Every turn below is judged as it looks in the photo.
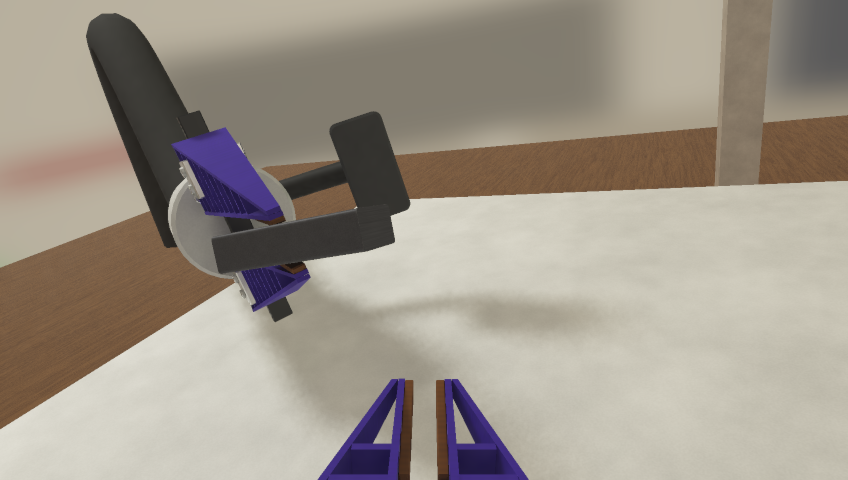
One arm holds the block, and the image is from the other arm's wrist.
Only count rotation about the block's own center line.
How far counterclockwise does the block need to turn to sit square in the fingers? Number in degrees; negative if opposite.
15
